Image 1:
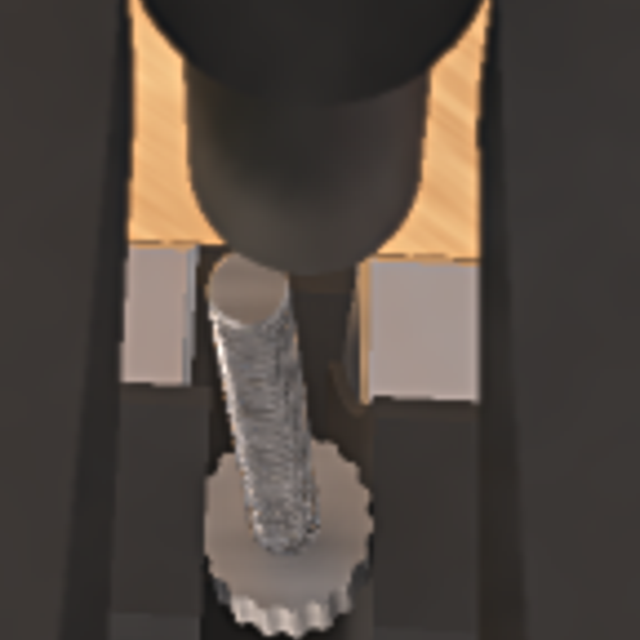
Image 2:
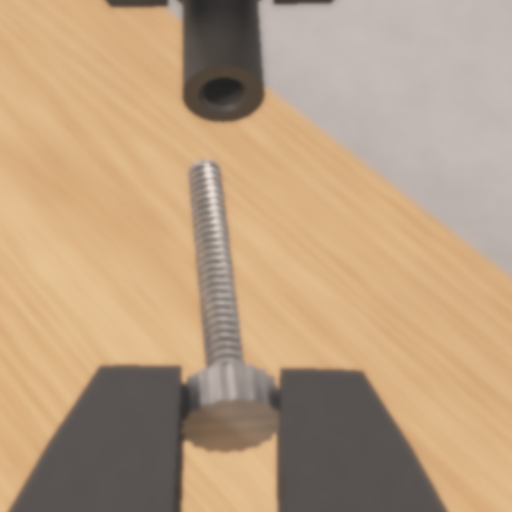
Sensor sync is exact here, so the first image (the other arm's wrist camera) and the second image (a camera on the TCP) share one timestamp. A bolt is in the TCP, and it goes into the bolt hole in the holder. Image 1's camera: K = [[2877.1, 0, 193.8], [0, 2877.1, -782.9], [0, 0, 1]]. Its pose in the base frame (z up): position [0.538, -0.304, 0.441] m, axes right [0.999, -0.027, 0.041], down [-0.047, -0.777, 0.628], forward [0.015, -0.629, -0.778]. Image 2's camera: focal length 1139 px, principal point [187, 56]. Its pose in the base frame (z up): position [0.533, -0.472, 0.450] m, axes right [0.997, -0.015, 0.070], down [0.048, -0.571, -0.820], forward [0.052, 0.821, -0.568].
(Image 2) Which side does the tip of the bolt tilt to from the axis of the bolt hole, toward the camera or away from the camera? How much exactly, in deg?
away, 4 deg
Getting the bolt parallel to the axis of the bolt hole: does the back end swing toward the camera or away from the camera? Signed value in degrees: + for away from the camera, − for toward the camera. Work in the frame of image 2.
+4
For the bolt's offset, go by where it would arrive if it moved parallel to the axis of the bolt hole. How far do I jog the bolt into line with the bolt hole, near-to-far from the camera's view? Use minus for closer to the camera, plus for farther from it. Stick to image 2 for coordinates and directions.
+0.8 mm
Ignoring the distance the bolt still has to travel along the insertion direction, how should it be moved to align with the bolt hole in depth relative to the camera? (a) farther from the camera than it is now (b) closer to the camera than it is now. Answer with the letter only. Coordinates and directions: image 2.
a
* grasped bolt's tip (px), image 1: [247, 287]
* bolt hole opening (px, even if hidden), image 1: [304, 157]
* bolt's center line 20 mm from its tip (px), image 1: [282, 503]
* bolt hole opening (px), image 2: [223, 95]
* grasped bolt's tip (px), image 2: [204, 170]
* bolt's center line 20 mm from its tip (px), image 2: [225, 371]
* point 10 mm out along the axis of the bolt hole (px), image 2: [226, 179]
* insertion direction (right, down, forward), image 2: [0.00, -0.71, 0.71]
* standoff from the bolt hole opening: 9.5 mm
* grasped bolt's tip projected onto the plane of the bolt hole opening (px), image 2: [202, 89]
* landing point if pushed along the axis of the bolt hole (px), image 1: [246, 179]
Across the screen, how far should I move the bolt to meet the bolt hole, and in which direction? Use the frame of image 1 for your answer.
1.9 mm to the right
